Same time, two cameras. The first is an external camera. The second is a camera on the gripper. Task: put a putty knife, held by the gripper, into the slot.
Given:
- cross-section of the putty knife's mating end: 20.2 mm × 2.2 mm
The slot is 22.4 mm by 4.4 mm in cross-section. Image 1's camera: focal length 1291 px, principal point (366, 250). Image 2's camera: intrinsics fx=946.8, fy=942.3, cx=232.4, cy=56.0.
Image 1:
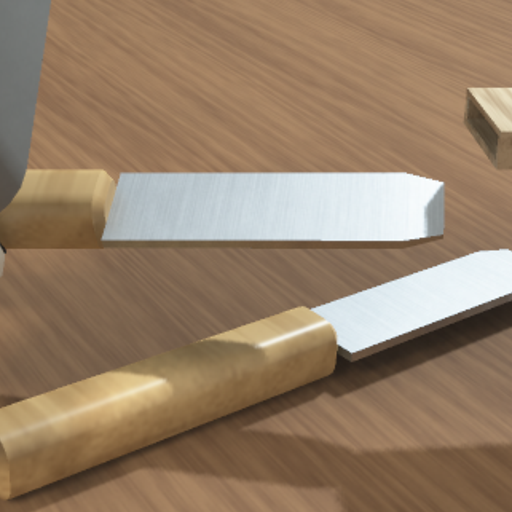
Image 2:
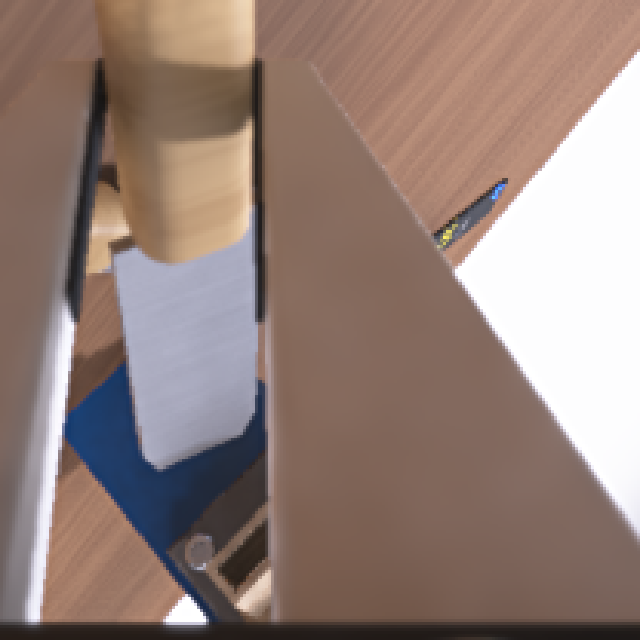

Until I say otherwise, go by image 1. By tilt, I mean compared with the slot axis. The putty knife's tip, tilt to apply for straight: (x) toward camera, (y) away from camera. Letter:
y
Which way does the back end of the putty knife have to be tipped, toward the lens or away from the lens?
Toward the lens
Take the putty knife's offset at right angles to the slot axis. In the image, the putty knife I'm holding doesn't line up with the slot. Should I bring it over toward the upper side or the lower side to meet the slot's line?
upper
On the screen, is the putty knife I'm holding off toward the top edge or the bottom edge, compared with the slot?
bottom
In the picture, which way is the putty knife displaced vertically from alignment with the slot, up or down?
Down
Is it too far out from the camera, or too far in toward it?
Too far out from the camera, 5.7 mm.
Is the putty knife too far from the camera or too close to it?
Too far from the camera, by 5.7 mm.
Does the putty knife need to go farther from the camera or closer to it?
Closer to the camera, by 5.7 mm.
